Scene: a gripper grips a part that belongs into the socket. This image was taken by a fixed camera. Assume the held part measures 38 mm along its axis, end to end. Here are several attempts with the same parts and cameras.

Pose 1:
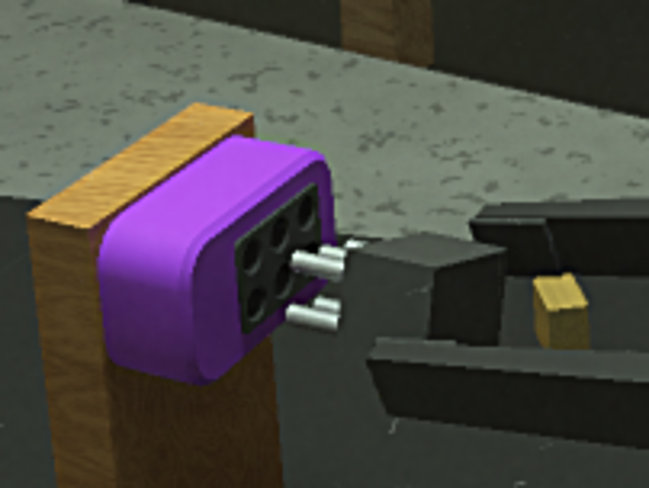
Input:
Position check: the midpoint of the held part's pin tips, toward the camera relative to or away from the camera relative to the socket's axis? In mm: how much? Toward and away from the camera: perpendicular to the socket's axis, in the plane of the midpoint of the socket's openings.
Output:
toward, 4.0 mm

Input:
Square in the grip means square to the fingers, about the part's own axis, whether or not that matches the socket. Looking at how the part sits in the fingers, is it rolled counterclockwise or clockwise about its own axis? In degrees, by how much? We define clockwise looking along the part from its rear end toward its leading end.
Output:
clockwise, 29°

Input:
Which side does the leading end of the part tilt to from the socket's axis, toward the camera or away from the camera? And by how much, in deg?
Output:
0°
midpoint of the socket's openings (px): (282, 257)
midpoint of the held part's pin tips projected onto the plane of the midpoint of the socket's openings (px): (270, 270)
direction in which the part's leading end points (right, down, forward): [-0.86, -0.10, 0.50]

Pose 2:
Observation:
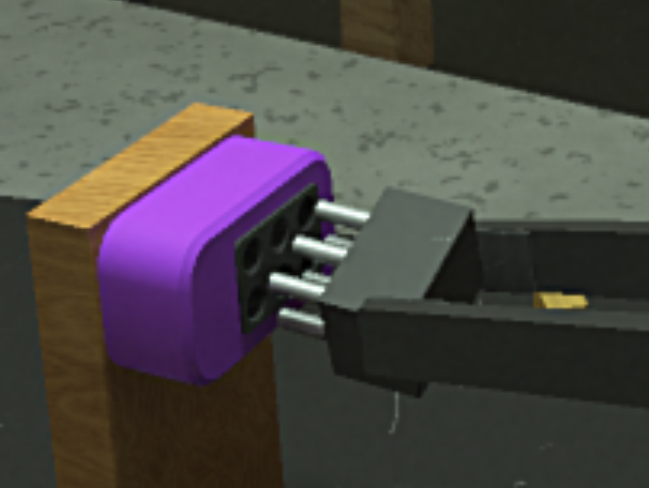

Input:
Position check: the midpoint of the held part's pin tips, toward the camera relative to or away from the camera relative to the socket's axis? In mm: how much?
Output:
away, 3.4 mm

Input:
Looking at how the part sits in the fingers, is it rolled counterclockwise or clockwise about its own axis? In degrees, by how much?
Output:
counterclockwise, 25°

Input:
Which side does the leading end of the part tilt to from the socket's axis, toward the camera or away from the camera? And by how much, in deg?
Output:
toward, 5°
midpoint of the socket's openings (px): (282, 257)
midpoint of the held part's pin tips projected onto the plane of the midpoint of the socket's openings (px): (288, 260)
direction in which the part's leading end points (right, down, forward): [-0.89, -0.16, 0.43]

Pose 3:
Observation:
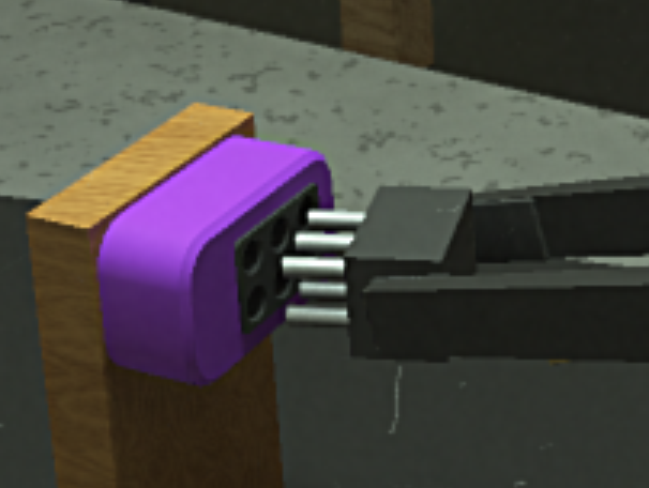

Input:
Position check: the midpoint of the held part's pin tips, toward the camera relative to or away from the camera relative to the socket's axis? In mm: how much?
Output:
toward, 2.5 mm

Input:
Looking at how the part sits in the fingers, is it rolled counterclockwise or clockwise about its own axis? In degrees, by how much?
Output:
0°

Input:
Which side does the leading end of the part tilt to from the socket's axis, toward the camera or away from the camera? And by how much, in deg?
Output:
toward, 14°
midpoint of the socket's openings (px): (282, 257)
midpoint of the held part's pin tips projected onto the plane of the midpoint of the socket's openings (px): (276, 261)
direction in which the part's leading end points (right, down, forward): [-0.97, 0.00, 0.25]

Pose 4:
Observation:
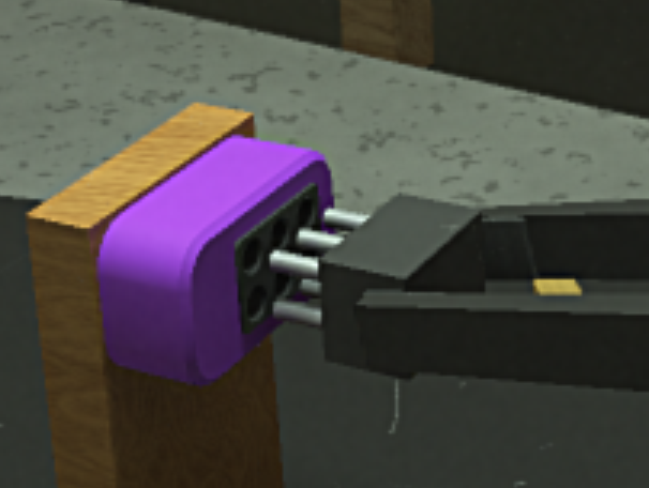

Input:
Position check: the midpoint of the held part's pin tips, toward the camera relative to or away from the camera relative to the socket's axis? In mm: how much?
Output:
0.0 mm

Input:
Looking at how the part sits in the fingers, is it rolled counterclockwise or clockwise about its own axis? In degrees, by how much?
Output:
0°

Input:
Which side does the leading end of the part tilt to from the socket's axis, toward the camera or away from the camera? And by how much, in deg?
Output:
0°
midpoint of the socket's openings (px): (282, 257)
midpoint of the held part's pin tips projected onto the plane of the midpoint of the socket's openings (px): (282, 257)
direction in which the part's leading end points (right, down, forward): [-0.86, -0.10, 0.50]
